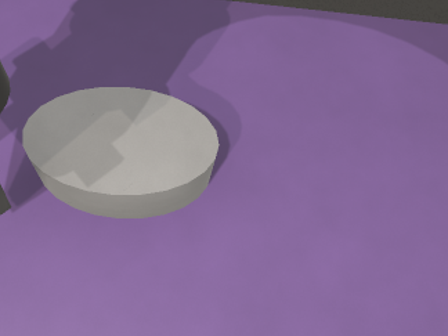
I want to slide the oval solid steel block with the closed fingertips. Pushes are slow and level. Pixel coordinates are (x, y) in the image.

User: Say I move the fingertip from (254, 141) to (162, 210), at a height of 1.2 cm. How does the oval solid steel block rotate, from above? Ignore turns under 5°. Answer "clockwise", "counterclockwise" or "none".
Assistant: clockwise
